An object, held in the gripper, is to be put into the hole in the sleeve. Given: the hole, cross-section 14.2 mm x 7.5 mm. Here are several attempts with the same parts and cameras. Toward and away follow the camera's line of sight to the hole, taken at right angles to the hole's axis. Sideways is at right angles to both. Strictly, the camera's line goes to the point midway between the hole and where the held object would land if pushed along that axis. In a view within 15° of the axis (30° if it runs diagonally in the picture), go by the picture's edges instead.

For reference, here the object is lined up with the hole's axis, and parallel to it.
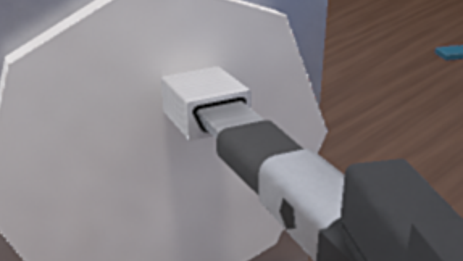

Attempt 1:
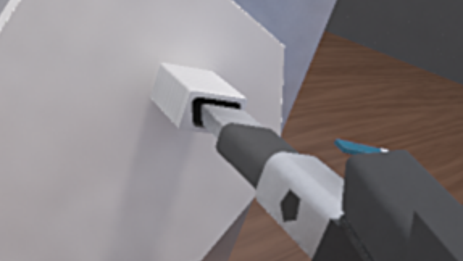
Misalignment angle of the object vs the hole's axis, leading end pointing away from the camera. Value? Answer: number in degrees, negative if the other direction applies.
5
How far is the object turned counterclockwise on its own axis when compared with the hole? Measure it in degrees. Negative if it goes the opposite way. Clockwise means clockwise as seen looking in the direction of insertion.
1

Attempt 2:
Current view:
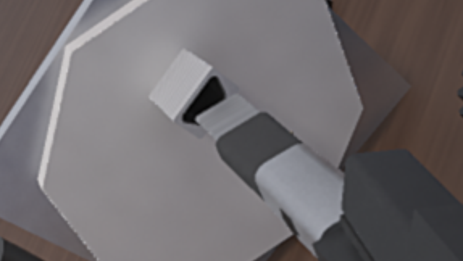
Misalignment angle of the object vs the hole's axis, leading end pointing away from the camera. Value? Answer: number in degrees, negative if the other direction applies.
0
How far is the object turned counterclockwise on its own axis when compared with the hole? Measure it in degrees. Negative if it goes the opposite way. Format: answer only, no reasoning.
-25

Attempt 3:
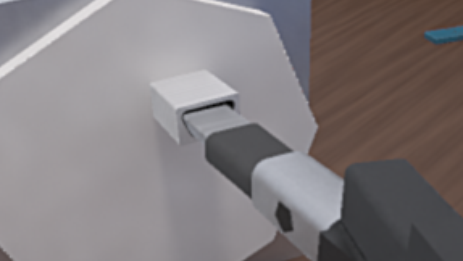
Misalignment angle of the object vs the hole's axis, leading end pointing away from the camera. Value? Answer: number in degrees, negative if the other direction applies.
-1
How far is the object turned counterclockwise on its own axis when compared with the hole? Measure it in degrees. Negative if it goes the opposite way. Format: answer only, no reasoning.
-3

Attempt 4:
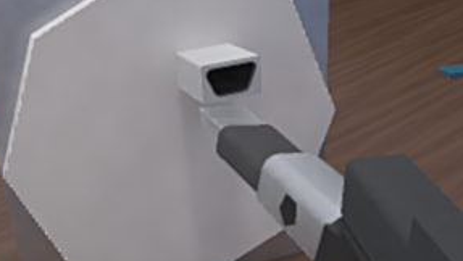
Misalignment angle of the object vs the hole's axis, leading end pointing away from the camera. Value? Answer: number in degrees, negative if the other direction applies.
-4
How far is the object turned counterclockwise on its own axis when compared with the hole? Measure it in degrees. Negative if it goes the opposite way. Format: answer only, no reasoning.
-11
